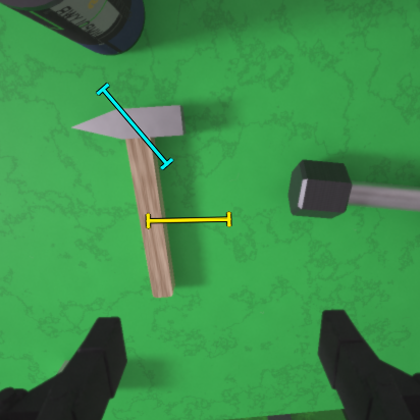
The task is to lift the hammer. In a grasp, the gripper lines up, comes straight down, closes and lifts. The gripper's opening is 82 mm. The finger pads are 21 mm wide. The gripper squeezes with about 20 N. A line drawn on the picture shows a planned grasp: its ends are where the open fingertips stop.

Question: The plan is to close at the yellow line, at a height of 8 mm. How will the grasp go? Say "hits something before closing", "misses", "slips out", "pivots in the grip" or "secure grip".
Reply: hits something before closing
